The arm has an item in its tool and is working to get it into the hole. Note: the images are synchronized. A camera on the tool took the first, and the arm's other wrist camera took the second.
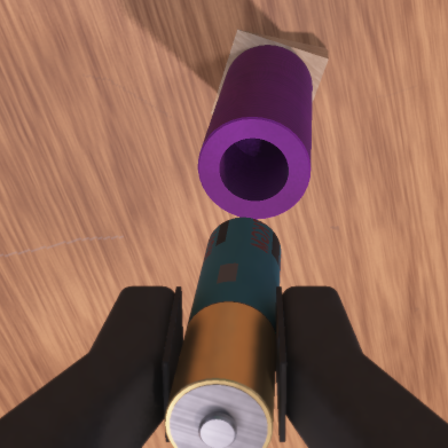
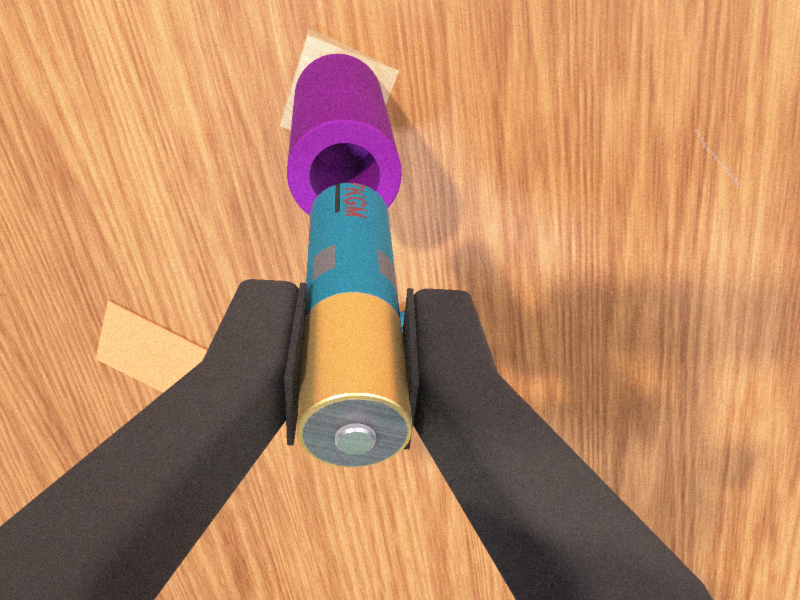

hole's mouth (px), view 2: [344, 176]
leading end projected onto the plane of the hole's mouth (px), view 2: [344, 159]
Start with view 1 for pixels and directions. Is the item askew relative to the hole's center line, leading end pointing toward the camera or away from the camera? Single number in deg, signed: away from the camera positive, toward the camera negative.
5.0
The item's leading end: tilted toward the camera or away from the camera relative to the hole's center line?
away
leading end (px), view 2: [349, 216]
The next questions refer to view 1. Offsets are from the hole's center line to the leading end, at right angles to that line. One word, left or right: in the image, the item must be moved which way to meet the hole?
left
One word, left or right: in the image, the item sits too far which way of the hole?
right
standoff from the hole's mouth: 26.8 mm
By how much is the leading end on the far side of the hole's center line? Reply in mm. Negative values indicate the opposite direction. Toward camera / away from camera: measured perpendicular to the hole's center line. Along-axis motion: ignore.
4.0
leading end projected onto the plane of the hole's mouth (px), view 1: [254, 186]
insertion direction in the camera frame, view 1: [0.08, -0.37, 0.93]
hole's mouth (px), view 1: [253, 170]
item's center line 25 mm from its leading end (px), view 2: [351, 304]
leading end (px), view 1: [244, 250]
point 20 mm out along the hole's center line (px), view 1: [246, 214]
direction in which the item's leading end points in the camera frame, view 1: [0.05, -0.29, 0.96]
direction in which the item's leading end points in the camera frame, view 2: [-0.07, -0.64, 0.76]
